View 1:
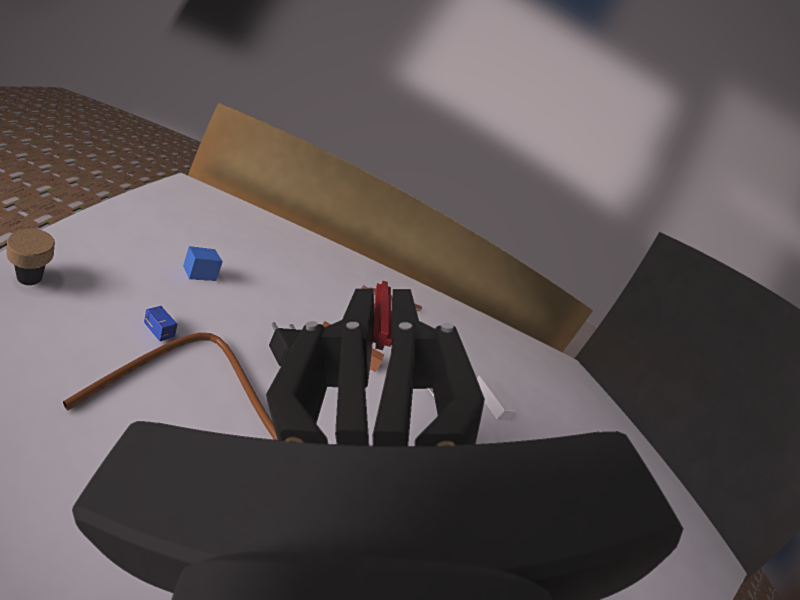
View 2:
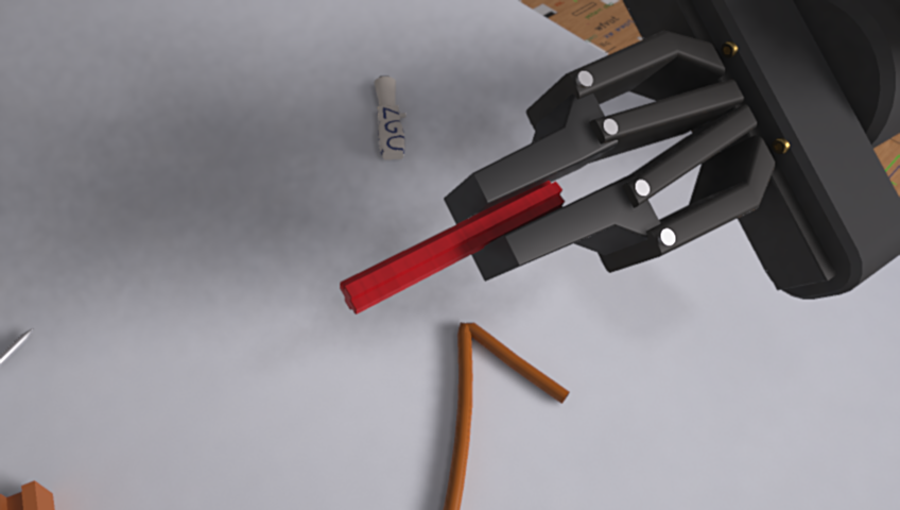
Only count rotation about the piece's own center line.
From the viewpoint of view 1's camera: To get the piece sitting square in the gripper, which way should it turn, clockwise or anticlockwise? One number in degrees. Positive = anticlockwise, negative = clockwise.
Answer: 17
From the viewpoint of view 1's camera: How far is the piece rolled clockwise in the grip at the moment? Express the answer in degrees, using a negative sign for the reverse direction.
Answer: 17
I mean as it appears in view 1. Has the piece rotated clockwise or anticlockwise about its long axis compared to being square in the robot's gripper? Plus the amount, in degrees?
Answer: clockwise, 17 degrees
